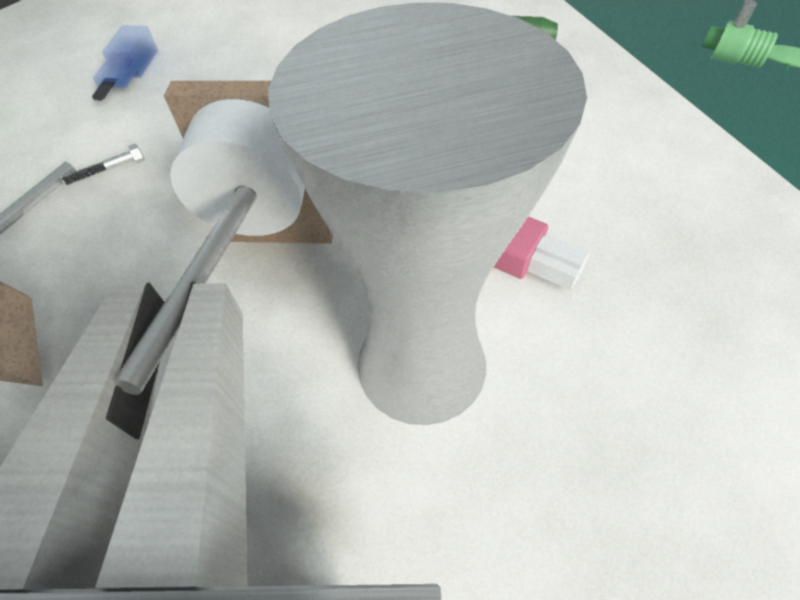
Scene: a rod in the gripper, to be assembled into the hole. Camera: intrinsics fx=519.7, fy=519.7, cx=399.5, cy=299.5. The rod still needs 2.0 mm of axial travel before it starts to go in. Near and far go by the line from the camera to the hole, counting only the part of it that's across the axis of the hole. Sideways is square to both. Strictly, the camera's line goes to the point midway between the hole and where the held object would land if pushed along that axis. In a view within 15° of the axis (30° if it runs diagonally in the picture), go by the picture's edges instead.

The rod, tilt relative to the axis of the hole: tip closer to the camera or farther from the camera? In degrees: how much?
farther, 2°
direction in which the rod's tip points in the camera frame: [0.20, -0.75, 0.63]
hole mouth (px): (245, 194)
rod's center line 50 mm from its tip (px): (150, 349)
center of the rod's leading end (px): (246, 194)

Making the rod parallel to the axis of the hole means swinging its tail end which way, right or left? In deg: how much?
right, 11°
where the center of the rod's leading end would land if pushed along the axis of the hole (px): (247, 189)
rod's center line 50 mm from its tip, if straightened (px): (195, 366)

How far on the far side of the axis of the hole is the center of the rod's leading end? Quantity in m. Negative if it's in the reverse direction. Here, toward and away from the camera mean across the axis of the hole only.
-0.0021
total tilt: 11°
